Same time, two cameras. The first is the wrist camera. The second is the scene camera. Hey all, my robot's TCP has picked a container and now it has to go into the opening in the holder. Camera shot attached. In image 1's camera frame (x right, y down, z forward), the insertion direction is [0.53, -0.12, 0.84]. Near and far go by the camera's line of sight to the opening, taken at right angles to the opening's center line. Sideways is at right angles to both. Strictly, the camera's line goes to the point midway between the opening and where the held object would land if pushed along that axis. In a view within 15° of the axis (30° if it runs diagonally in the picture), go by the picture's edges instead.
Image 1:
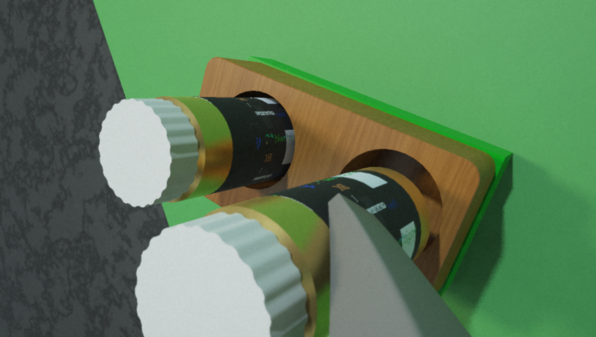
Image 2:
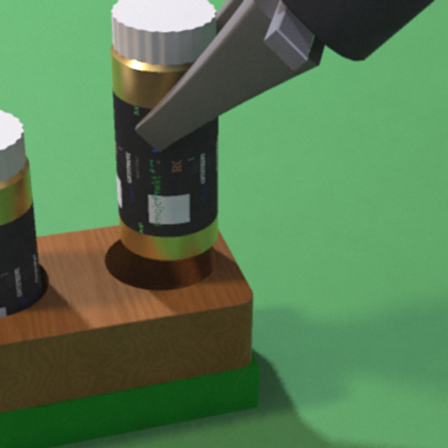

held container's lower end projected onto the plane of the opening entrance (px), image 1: (390,212)
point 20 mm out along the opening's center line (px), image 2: (160,215)
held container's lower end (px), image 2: (169,237)
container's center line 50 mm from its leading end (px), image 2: (166,121)
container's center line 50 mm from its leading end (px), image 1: (309,255)
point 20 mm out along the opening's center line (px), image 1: (362,217)
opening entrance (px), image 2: (161,258)
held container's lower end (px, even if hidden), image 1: (379,217)
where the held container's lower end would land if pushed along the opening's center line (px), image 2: (169,258)
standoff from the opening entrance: 10.1 mm

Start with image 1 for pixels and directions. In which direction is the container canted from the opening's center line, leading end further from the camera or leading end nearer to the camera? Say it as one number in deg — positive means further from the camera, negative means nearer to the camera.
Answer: 0.0
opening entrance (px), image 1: (384,206)

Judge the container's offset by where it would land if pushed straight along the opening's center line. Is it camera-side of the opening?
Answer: Yes.

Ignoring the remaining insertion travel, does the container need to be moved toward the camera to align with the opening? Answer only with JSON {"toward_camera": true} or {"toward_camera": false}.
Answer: {"toward_camera": false}
